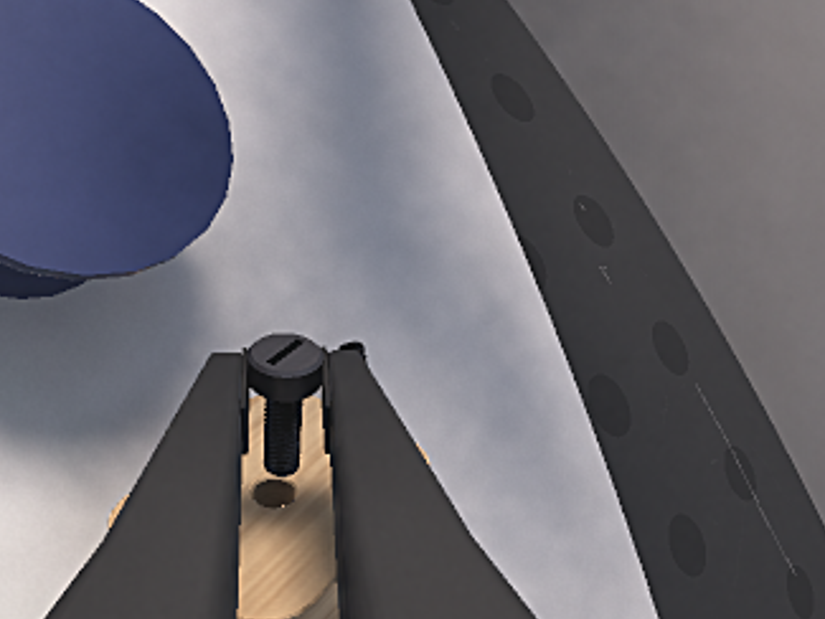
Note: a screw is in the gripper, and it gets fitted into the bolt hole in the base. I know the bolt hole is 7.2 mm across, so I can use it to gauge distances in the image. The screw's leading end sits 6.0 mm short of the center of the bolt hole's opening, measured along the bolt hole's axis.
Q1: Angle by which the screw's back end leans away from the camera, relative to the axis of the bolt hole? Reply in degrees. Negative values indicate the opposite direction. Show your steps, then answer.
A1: If it were straight, the screw would be seen about 49° from end-on
It's seen about 49° from end-on
Its back end leans 49 - 49 = 0°
So: 0

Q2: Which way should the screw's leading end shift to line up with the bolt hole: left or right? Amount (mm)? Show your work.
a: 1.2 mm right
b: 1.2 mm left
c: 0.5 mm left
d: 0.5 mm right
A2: Tip at [281, 465], bolt hole at [274, 491]
Gap along the axis ≈ 6.0 mm
Pushed straight in, it lands at [281, 493]
Its miss has a component of 7.4 px right
Scale that way ≈ 6.02 px/mm
Offset = 7.4 / 6.02 = 1.2 mm
So: b

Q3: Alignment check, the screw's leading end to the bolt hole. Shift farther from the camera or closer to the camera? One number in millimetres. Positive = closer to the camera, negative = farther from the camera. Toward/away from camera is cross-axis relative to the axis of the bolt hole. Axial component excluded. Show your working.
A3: Tip at [281, 465], bolt hole at [274, 491]
Gap along the axis ≈ 6.0 mm
Pushed straight in, it lands at [281, 493]
Its miss has a component of 1.7 px closer to the camera
Scale that way ≈ 4.06 px/mm
Offset = 1.7 / 4.06 = 0.4 mm
So: -0.4
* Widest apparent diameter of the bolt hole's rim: 43 px
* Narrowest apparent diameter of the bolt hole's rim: 29 px
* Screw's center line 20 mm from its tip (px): [285, 364]
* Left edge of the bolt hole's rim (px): [252, 491]
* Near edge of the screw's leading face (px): [281, 477]
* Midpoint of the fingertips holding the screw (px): [285, 370]
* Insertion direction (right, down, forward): [0.03, 0.79, 0.61]
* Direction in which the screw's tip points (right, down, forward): [-0.01, 0.79, 0.61]
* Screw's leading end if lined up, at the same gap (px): [273, 464]
